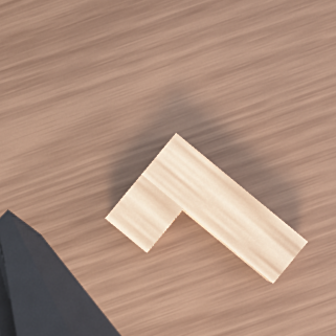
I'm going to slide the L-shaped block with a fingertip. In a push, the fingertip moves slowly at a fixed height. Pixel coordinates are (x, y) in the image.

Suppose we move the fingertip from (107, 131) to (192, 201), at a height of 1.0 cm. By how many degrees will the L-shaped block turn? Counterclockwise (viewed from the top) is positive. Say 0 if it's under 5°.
0
